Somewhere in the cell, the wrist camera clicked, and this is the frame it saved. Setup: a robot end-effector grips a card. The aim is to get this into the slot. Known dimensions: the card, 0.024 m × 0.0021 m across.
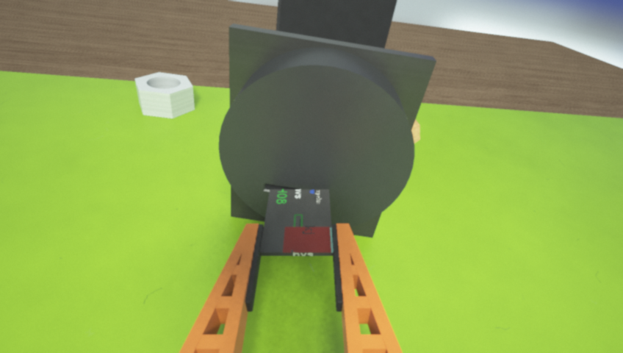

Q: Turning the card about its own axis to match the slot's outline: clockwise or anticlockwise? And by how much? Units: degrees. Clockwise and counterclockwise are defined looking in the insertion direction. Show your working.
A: Across its leading end, its midline runs from (270, 191) to (328, 191)
Matched to the slot, that would run from (270, 188) to (328, 194)
So it's rolled about 8° anticlockwise
So: clockwise, 8 degrees
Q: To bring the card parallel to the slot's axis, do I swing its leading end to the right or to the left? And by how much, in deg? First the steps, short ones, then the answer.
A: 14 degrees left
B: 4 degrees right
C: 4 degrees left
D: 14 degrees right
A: Leading end at (299, 191)
30 mm back along its center line: (296, 249)
If it were straight, that would be at (290, 247)
The difference has a component of 6.5 px to the right
At about 3.0 px/mm, that's 6.5 / 3.0 = 2.2 mm
Its back end leans asin(2.2 / 30) = 4° that way, so its leading end points to the left
So: B
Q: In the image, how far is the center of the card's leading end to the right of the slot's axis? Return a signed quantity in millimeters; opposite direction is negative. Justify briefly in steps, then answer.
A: Leading end at (299, 191), slot at (294, 191)
Gap along the axis ≈ 1.9 mm
Pushed straight in, it lands at (299, 188)
Its miss has a component of 5.0 px to the right
Scale that way ≈ 2.42 px/mm
Offset = 5.0 / 2.42 = 2.1 mm
So: 2.1
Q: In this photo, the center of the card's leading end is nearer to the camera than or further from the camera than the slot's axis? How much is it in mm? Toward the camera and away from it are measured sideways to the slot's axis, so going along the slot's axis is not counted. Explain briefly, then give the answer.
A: Leading end at (299, 191), slot at (294, 191)
Gap along the axis ≈ 1.9 mm
Pushed straight in, it lands at (299, 188)
Its miss has a component of 4.4 px nearer to the camera
Scale that way ≈ 1.88 px/mm
Offset = 4.4 / 1.88 = 2.3 mm
So: nearer, 2.3 mm
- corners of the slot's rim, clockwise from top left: (264, 184), (324, 193), (323, 198), (264, 190)
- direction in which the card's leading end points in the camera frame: [0.00, -0.60, 0.80]
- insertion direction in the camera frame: [0.07, -0.58, 0.81]
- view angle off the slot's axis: 39 degrees
